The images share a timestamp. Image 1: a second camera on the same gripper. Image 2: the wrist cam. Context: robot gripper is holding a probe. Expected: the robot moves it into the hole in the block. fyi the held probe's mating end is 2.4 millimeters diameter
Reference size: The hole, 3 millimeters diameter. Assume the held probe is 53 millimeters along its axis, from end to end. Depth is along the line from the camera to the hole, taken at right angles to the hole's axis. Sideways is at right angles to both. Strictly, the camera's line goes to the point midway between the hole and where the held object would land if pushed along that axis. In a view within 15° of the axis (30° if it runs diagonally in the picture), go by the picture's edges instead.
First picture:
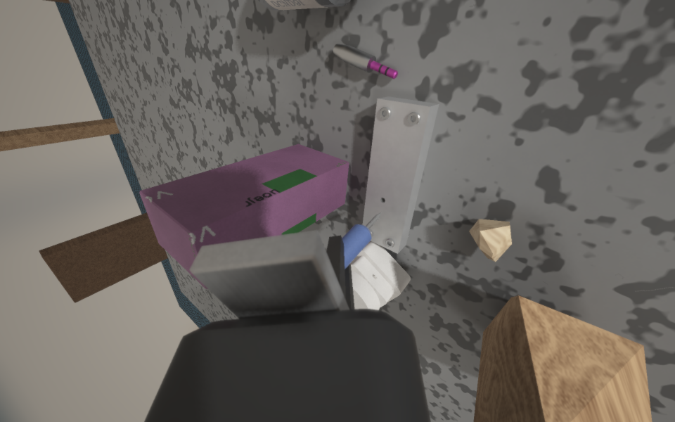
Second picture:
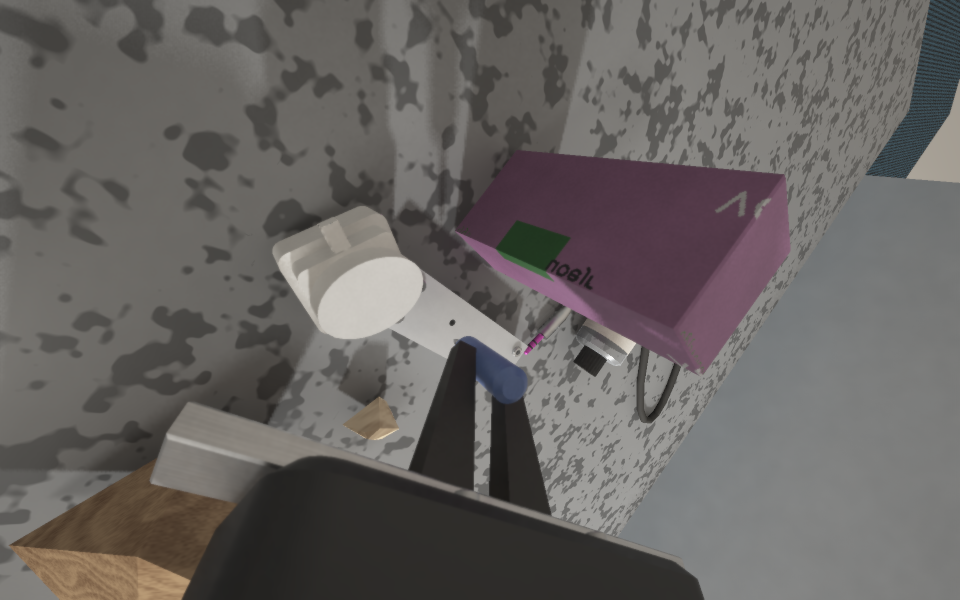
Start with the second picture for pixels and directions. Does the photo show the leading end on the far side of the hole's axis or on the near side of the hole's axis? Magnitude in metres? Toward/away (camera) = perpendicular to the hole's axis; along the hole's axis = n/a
near side, 0.0011 m
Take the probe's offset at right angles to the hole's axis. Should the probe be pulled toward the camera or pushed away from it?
pushed
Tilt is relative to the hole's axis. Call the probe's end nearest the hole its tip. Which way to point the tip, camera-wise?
Toward the camera.
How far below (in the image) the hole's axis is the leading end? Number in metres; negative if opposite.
0.0048
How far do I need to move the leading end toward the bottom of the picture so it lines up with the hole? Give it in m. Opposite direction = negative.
-0.0048
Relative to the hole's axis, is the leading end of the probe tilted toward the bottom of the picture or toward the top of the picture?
down
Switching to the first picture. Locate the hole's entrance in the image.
(382, 200)
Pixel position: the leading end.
(381, 212)
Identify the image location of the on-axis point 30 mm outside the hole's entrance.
(350, 223)
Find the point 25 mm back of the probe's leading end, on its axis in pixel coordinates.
(350, 245)
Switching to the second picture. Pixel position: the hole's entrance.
(452, 322)
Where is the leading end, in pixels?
(453, 339)
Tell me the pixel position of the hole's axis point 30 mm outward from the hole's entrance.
(493, 356)
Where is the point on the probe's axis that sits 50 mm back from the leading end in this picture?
(508, 383)
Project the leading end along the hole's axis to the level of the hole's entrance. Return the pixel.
(443, 330)
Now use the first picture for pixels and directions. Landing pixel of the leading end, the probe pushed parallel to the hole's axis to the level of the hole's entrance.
(389, 205)
